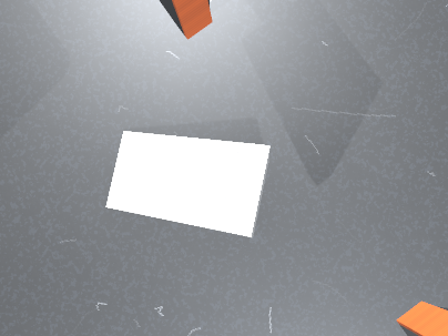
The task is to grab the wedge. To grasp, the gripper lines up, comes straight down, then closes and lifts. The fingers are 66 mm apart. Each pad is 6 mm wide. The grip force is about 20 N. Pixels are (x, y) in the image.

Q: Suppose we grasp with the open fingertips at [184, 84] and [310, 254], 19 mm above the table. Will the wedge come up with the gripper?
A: No
